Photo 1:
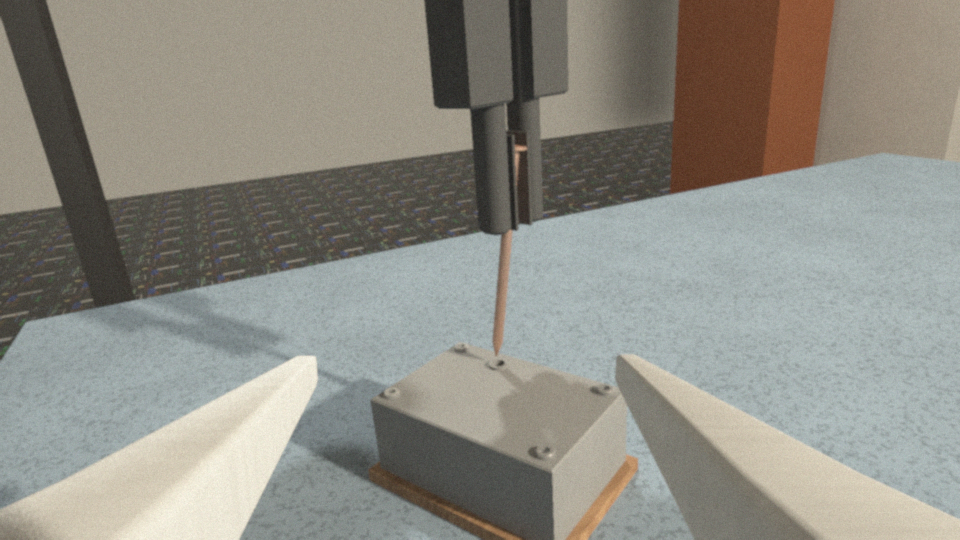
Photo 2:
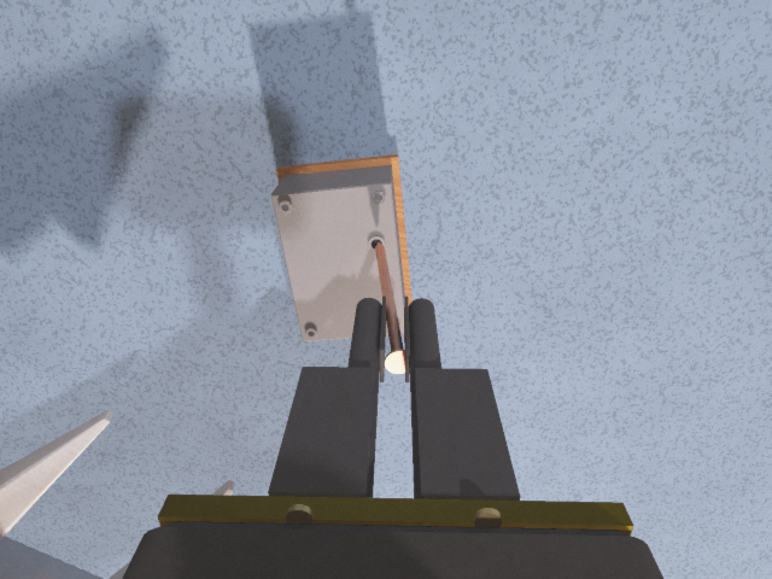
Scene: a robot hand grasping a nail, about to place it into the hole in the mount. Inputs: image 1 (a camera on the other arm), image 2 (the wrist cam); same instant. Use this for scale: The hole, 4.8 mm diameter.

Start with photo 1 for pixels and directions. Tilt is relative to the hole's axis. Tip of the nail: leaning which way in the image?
Left
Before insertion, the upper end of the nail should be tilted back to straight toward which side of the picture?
Left
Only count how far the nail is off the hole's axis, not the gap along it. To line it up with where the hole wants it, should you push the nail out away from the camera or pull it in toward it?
Pull in
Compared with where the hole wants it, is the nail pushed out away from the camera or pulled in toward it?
Pushed out
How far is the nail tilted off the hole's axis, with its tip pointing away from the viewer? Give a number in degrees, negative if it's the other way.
-1
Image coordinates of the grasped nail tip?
(496, 356)
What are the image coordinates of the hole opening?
(498, 363)
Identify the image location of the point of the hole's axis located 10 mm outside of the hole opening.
(496, 339)
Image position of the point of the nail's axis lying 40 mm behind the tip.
(504, 255)
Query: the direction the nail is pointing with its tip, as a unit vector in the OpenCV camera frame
[-0.07, 0.94, 0.33]
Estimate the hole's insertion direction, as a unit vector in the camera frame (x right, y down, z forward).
[0.07, 0.93, 0.36]
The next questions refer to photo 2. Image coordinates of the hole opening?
(376, 244)
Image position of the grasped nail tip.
(378, 242)
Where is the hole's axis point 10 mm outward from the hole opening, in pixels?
(375, 253)
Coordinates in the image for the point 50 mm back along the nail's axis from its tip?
(390, 308)
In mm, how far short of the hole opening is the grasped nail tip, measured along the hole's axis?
1.8 mm
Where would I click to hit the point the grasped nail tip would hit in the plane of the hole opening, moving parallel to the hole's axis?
(379, 240)
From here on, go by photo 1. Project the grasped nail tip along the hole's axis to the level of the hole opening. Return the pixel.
(496, 360)
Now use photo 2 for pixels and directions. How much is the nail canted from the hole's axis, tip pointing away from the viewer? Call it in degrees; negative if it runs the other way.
-4
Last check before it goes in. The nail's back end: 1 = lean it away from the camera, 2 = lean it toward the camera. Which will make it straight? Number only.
2
